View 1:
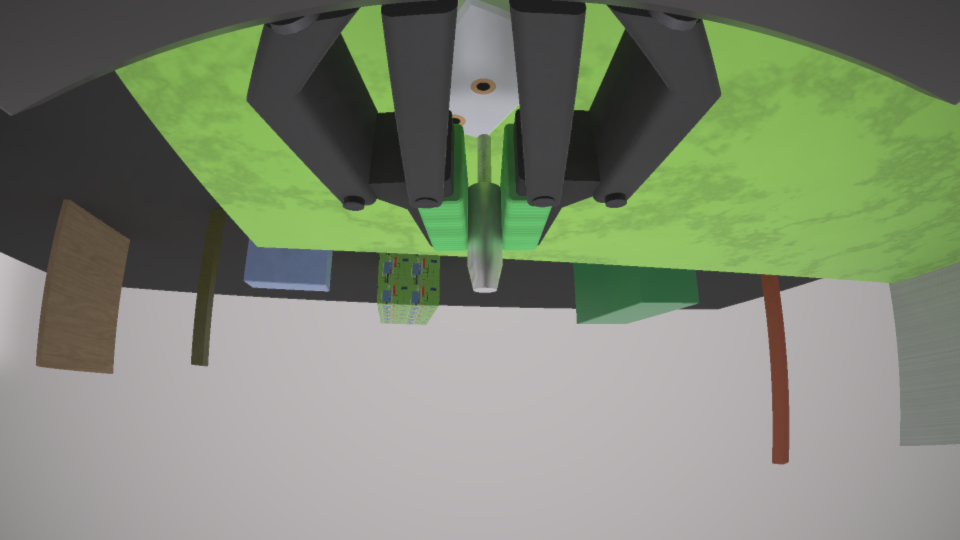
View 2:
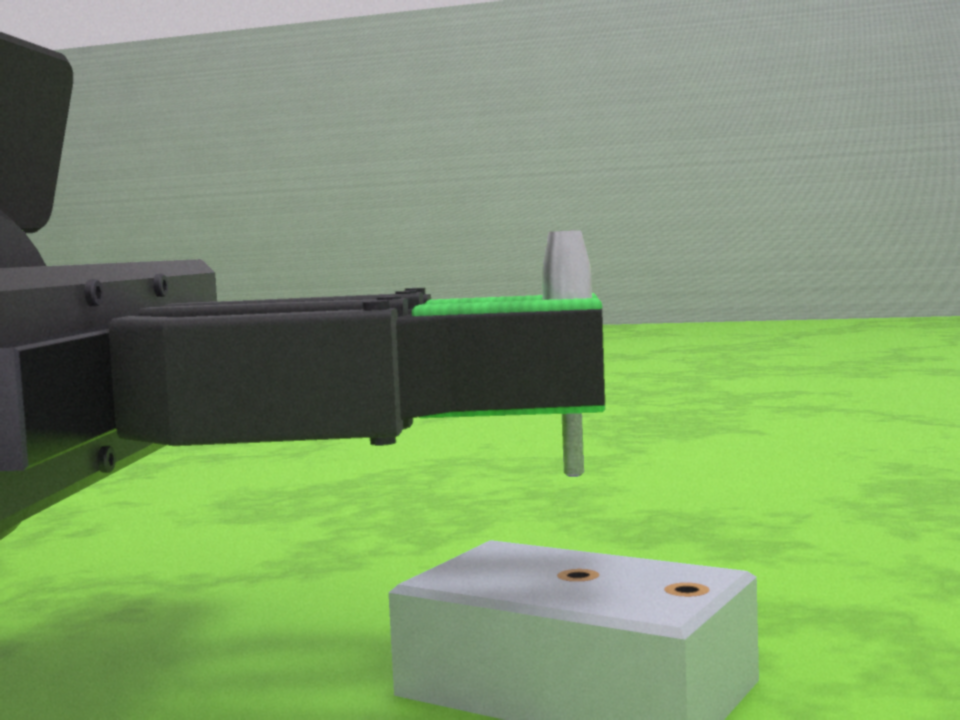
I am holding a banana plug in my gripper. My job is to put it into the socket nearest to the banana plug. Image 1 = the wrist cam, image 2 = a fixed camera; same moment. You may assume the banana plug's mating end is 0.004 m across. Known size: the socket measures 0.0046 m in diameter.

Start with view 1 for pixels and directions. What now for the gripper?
It's lined up and straight, so slide it straight in.
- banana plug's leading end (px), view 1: (484, 136)
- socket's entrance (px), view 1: (483, 86)
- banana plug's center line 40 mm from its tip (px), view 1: (484, 264)
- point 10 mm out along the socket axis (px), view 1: (483, 110)
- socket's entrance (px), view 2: (578, 575)
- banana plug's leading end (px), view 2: (574, 475)
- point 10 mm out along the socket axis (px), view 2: (576, 525)
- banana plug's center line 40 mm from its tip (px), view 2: (566, 268)
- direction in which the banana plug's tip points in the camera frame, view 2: [0.05, 0.99, 0.10]
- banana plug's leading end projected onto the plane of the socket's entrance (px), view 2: (577, 575)
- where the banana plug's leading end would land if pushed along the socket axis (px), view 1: (483, 86)
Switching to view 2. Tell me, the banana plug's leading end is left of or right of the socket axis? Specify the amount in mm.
0 mm
